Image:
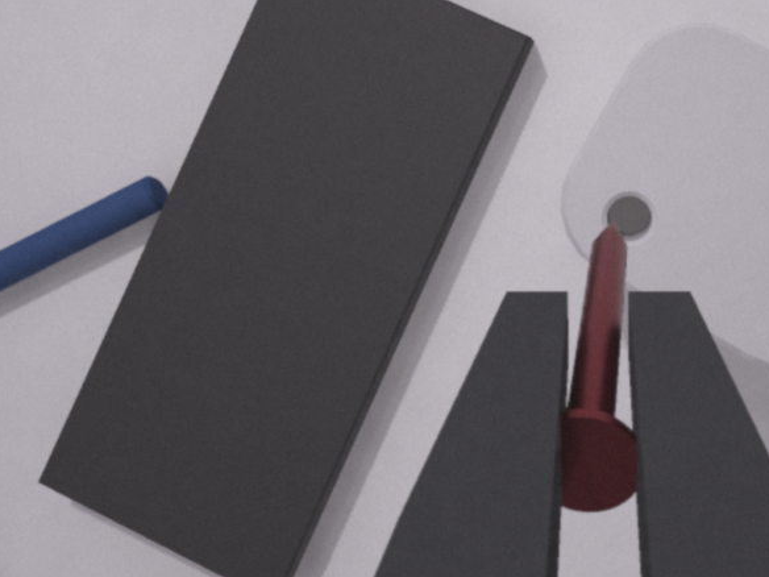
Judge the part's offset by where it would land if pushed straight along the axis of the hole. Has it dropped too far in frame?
No
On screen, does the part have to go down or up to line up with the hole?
Down
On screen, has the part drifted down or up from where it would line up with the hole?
Up
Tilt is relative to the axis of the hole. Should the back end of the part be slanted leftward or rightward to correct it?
It should be slanted rightward.
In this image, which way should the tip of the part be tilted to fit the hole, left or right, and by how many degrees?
Left, 2.0 degrees
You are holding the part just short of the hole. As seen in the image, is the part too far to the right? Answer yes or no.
No
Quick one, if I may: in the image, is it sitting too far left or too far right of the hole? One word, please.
left
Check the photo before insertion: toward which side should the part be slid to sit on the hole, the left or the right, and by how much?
The right, 2.1 mm
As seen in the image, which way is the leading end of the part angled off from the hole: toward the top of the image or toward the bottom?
top
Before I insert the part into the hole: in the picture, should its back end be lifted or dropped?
Lifted
